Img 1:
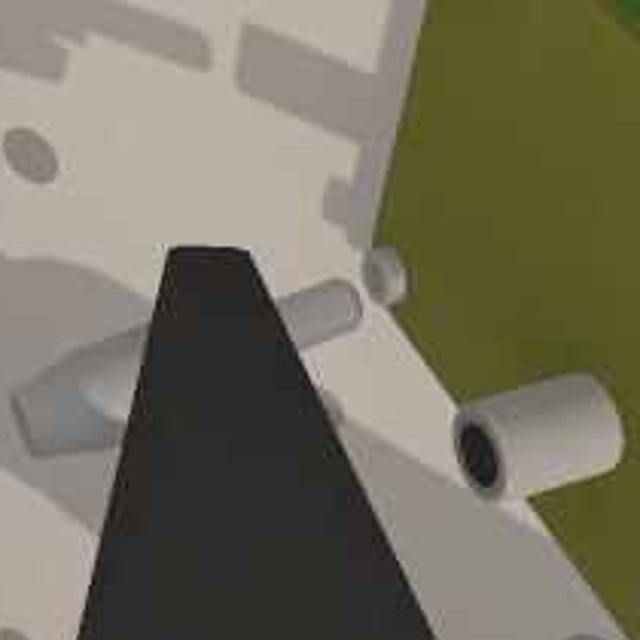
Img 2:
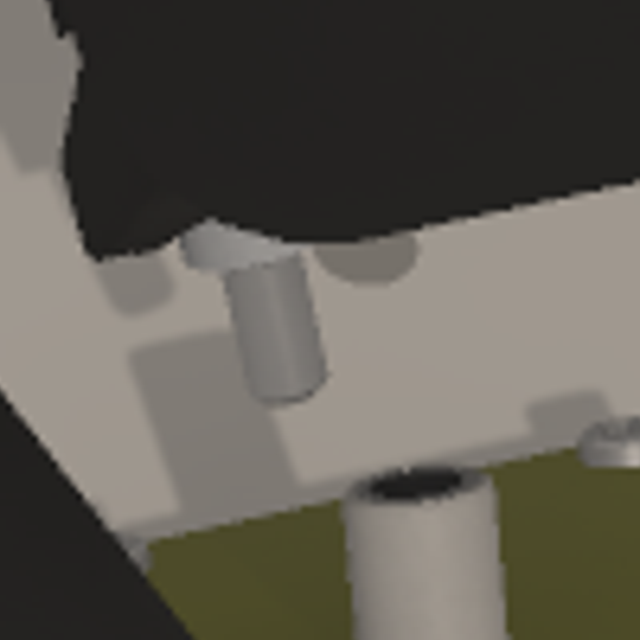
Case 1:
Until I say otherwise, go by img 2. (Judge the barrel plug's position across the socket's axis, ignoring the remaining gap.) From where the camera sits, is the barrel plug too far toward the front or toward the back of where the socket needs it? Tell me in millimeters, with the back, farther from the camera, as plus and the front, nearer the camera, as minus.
+20 mm
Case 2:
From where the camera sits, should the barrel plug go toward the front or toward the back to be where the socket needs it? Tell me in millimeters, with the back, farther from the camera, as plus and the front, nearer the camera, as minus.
-20 mm
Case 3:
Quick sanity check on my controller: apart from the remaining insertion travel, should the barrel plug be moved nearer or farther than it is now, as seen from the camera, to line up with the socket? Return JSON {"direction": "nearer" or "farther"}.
{"direction": "nearer"}
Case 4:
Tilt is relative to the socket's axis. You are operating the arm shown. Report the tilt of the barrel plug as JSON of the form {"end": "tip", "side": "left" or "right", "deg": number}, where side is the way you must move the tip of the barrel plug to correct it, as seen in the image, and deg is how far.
{"end": "tip", "side": "left", "deg": 6}
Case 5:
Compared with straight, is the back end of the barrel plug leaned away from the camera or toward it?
Toward the camera
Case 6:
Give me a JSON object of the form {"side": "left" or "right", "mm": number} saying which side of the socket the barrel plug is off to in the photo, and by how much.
{"side": "left", "mm": 7}
